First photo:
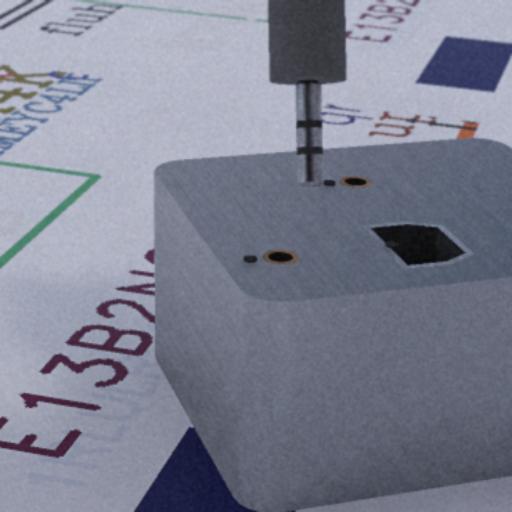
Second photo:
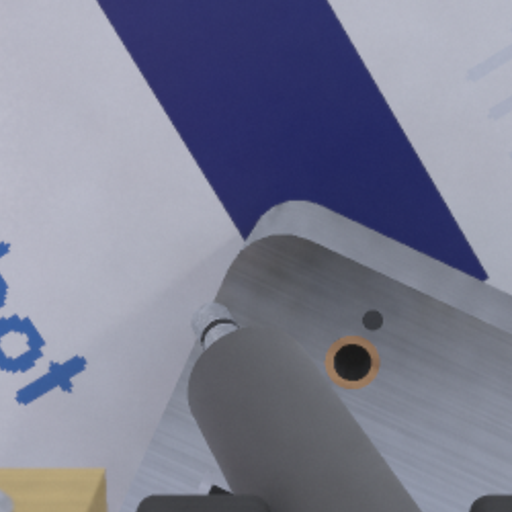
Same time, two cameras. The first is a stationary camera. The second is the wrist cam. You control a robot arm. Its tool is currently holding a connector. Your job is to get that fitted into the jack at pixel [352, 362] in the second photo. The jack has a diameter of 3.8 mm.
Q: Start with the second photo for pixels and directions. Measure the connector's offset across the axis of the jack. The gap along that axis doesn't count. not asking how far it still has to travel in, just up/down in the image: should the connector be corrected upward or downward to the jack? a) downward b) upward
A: a

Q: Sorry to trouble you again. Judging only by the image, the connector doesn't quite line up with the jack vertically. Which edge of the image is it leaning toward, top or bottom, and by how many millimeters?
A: Top, 7.1 mm

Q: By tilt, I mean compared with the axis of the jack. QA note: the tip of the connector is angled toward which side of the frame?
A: Left

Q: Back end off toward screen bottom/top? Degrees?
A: Toward screen bottom, 13°

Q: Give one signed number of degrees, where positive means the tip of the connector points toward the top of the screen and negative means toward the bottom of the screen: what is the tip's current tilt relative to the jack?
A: 13

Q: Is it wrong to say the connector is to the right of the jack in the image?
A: Yes
